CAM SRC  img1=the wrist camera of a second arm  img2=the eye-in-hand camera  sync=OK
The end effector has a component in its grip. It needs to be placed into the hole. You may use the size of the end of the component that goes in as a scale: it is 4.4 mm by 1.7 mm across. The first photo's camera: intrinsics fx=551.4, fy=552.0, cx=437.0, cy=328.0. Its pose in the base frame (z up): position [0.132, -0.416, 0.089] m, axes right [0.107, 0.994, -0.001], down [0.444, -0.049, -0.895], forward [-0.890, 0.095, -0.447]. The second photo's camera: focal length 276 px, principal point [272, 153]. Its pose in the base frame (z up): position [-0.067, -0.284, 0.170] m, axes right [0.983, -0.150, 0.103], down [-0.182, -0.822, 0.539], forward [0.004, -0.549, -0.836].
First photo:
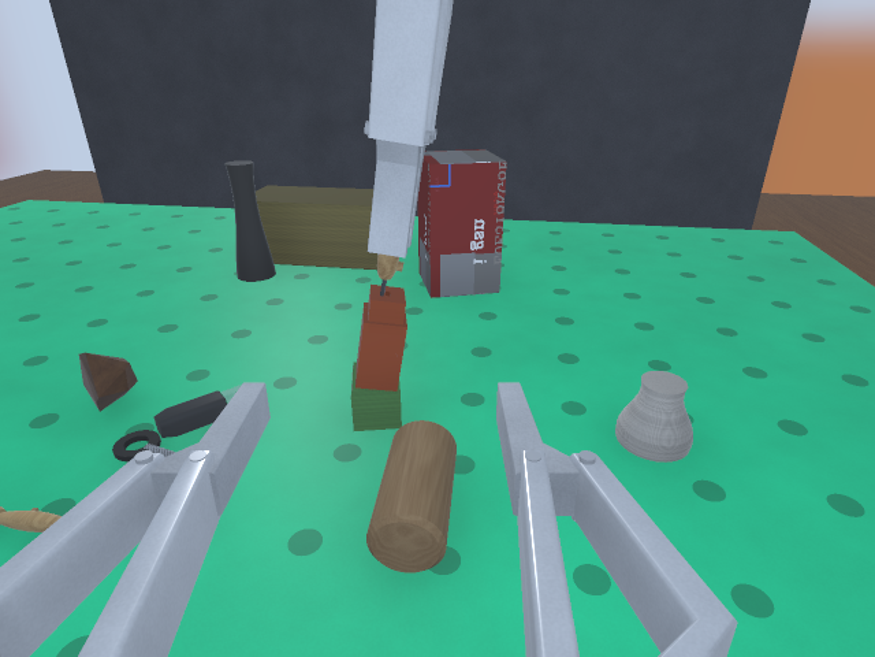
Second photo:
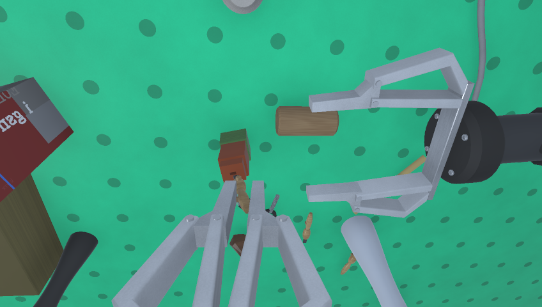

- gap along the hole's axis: 0.6 mm
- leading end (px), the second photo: [236, 176]
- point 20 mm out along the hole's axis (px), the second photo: [231, 185]
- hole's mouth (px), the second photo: [233, 173]

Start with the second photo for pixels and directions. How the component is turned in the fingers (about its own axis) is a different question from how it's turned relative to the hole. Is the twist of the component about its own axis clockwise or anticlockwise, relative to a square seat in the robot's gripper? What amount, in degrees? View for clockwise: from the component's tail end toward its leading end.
Hard to tell from this view: somewhere between 18 deg clockwise and 24 deg anticlockwise. A closer look or another angle would help.
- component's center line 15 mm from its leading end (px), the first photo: [387, 265]
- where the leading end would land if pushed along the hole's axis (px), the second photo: [236, 175]

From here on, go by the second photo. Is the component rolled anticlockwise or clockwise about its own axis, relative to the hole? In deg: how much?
Hard to tell from this view: somewhere between 22 deg clockwise and 20 deg anticlockwise. A closer look or another angle would help.
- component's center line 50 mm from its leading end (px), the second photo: [246, 208]

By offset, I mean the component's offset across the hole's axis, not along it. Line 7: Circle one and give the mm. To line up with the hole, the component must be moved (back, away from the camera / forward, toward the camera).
Forward, toward the camera, 1.9 mm

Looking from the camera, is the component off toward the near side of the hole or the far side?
Far side
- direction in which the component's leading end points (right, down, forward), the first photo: [-0.20, 0.79, 0.58]
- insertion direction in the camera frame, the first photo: [-0.17, 0.89, 0.42]

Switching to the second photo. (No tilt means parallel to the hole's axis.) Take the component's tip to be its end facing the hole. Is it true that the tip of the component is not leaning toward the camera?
Yes

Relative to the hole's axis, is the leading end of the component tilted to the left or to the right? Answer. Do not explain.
left
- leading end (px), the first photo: [382, 293]
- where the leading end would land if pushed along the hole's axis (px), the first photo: [382, 294]
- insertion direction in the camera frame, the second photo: [-0.08, -0.39, 0.92]
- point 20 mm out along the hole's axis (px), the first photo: [393, 251]
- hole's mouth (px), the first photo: [387, 293]
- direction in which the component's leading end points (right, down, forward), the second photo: [-0.26, -0.34, 0.91]

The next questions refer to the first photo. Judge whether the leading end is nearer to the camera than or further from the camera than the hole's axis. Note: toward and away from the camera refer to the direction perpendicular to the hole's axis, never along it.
nearer

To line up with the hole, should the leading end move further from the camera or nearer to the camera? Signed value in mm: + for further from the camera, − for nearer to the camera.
+2.1

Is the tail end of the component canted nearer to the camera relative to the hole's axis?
yes

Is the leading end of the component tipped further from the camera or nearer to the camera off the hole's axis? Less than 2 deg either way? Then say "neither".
further
